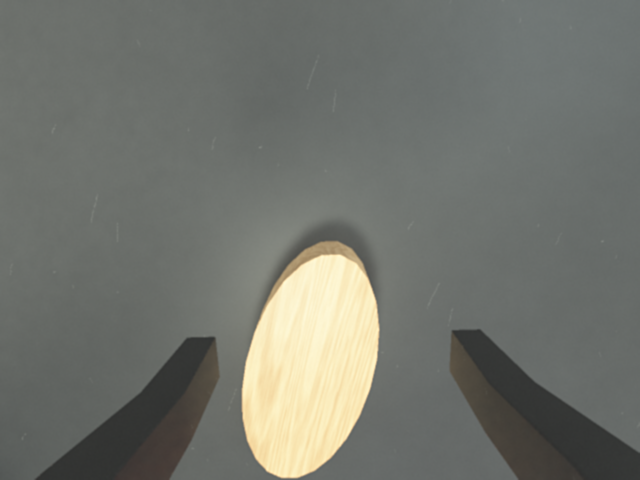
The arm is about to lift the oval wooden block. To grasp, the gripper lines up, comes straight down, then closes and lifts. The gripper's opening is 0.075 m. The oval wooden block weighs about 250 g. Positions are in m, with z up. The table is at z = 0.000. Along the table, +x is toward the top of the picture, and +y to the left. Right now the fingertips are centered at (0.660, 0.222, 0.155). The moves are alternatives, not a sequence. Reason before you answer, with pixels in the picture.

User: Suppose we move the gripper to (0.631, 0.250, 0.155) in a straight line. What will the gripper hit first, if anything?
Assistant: Path of the gripper's tip: (333, 354) to (250, 431)
Height above the table: 0.155 m to 0.155 m
Nothing is in the way.
Answer: Nothing

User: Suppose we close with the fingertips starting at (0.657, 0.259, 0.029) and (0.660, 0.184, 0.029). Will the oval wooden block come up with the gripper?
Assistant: Open fingertips: (269, 255) and (385, 251)
Their height above the table: 0.029 m
Way in: clear.
The fingers overlap it by 0.007 m from their tips.
They meet a corner or a slope.
That's too steep for friction to hold.
Answer: No.
